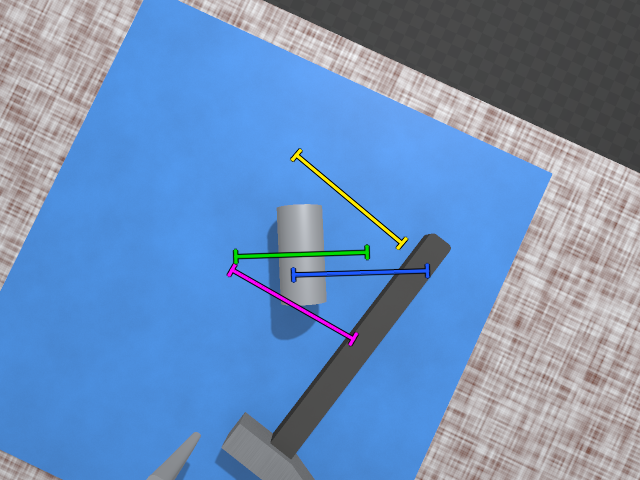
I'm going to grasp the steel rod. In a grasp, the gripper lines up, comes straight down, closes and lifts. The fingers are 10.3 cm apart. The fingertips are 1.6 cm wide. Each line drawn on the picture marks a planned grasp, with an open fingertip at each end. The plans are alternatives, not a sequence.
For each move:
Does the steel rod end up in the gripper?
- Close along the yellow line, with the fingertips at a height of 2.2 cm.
No
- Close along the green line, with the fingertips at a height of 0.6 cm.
Yes
